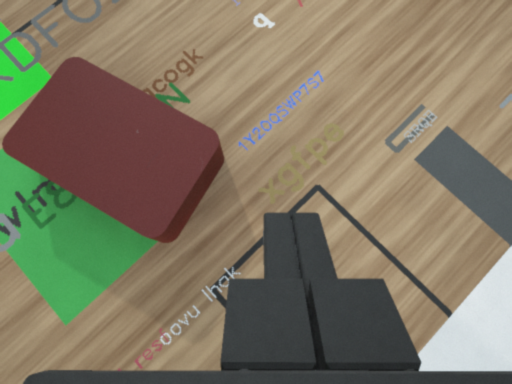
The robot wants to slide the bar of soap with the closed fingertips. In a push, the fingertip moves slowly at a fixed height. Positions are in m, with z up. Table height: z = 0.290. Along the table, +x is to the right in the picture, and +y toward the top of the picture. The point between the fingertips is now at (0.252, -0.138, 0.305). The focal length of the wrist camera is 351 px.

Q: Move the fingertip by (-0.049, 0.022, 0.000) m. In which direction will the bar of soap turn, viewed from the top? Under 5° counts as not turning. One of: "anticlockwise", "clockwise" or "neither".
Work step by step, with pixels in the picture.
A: The push goes from (290, 228) to (178, 179).
In the picture, it goes mostly left.
The center of mass is at (121, 151).
The push's line passes through the center of mass.
Pushing left, through the center of mass, slides it with almost no turn.
Answer: neither

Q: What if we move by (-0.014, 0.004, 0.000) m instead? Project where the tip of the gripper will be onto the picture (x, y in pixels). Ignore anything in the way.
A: (259, 218)

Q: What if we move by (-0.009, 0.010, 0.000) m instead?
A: (269, 205)

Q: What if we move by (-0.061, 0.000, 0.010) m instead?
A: (142, 224)
